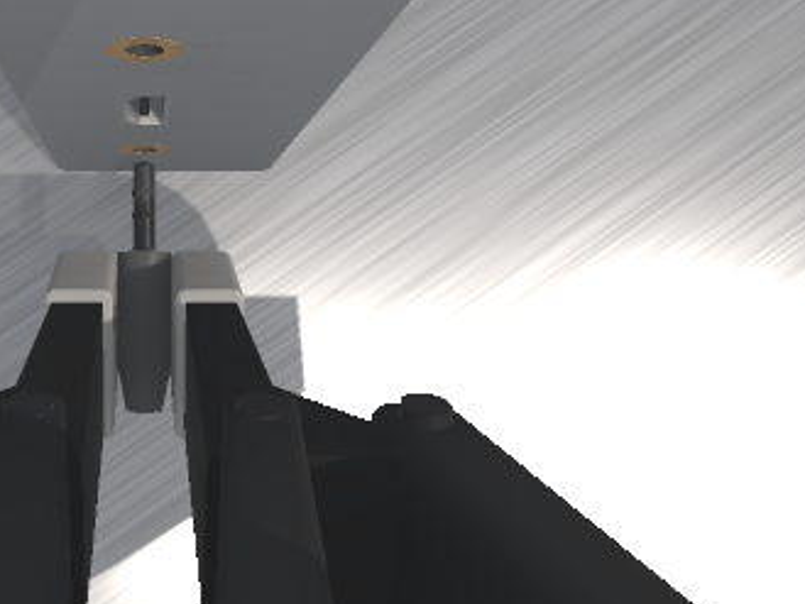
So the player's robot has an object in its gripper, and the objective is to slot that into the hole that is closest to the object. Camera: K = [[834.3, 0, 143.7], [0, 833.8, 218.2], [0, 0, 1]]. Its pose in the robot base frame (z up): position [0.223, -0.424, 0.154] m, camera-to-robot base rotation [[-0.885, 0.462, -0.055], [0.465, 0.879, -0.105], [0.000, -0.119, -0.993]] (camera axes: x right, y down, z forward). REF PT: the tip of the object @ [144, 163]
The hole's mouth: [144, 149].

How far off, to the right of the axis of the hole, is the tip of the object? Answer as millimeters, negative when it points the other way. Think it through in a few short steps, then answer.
Leading end at [144, 163], hole at [144, 149]
Gap along the axis ≈ 2.1 mm
Pushed straight in, it lands at [144, 150]
Its miss has a component of 0.3 px to the left
Scale that way ≈ 6.41 px/mm
Offset = 0.3 / 6.41 = 0.0 mm
So: 0.0
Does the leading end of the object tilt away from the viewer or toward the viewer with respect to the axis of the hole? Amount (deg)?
0 degrees
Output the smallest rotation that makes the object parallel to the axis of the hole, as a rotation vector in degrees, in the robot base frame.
[0, 0, 0]
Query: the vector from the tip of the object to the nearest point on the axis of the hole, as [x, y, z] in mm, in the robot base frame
[0.0, 0.0, 0.1]
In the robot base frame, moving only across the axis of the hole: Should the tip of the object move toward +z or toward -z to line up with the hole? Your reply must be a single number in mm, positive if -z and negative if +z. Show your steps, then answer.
Move to the right ≈ 0.1 mm, along [-0.89, 0.47, 0.00]
Move away from the viewer ≈ -0.1 mm, along [0.00, 0.00, -1.00]
z: 0.1 × 0.0 + -0.1 × -1.0 = 0.1 mm
So: -0.1
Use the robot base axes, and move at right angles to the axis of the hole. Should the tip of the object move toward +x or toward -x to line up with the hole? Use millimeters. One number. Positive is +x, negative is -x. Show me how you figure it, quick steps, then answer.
Move to the right ≈ 0.1 mm, along [-0.89, 0.47, 0.00]
Move away from the viewer ≈ -0.1 mm, along [0.00, 0.00, -1.00]
x: 0.1 × -0.89 + -0.1 × 0.0 = -0.1 mm
So: -0.1
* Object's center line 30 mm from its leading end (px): [144, 358]
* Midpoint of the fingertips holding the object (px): [144, 316]
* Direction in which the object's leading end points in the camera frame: [0.00, -0.99, 0.12]
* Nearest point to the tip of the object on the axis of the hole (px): [144, 163]
